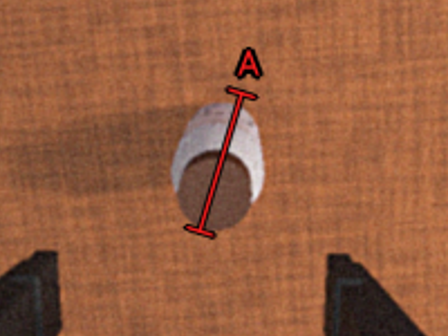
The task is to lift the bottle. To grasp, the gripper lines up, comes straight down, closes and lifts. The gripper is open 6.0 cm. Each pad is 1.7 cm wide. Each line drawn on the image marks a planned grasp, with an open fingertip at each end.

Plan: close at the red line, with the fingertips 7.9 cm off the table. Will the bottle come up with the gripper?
Yes
